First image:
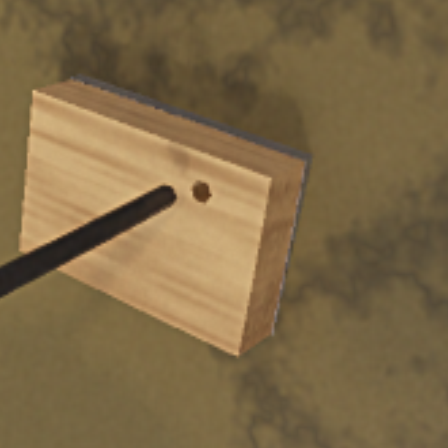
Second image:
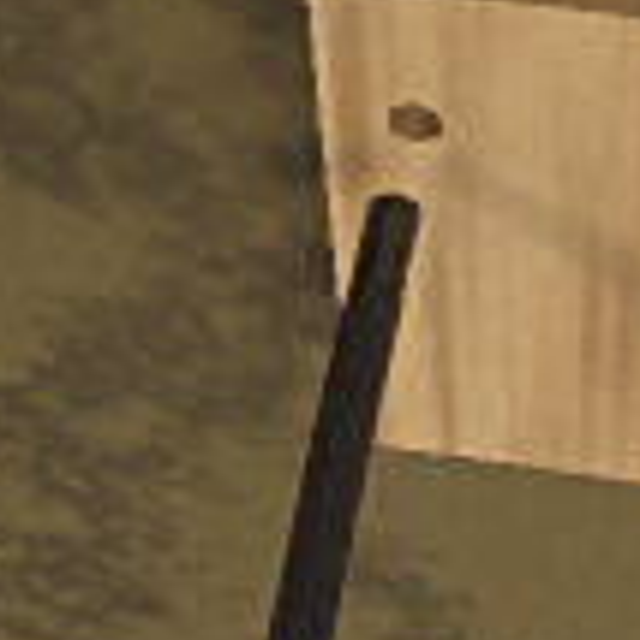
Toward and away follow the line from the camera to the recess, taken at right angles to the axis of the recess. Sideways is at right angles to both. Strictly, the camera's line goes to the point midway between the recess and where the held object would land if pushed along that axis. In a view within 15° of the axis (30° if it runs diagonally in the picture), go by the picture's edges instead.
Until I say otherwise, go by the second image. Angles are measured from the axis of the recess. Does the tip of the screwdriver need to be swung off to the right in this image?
Yes.
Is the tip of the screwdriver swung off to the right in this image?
No.
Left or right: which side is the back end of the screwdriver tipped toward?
Right
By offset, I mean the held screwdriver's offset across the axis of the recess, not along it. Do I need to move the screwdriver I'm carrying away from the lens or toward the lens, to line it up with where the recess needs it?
I need to move it toward the lens.
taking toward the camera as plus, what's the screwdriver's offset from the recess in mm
-3.3 mm
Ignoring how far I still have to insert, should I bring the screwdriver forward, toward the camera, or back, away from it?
I should bring it forward.
